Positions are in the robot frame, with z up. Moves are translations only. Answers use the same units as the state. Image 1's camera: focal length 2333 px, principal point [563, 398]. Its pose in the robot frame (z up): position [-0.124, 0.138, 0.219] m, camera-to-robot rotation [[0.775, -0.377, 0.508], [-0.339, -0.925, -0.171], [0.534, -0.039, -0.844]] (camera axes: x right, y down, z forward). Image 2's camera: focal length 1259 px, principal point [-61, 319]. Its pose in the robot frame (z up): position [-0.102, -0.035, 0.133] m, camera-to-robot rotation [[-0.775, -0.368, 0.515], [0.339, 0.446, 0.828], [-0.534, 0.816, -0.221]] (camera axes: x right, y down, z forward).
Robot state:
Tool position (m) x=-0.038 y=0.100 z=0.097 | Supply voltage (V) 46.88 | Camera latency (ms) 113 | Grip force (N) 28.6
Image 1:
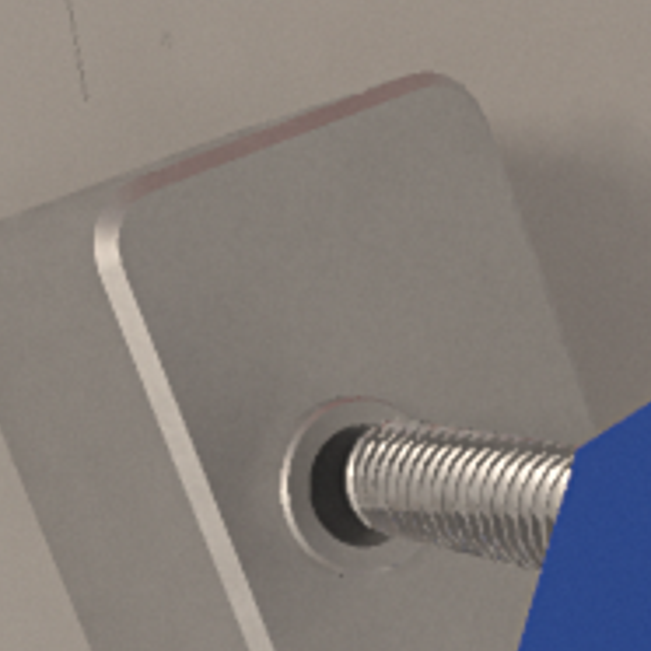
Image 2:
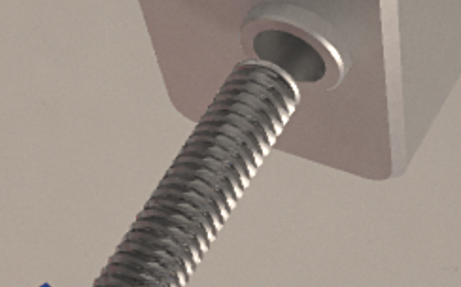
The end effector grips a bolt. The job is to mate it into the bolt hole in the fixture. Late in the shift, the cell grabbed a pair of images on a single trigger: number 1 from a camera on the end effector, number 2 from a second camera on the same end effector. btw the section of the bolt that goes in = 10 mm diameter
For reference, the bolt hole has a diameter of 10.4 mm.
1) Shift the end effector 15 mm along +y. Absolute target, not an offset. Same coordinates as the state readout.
x=-0.038 y=0.115 z=0.097
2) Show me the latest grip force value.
28.6 N
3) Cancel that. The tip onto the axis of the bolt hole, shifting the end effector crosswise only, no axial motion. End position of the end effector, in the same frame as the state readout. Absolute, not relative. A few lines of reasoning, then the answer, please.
Now at x=-0.038 y=0.100 z=0.097
Move by x=-0.001 y=0.000 z=0.000
x: -0.038 - 0.001 = -0.039
y: 0.100 + 0.000 = 0.100
z: 0.097 + 0.000 = 0.097
Answer: x=-0.039 y=0.100 z=0.097
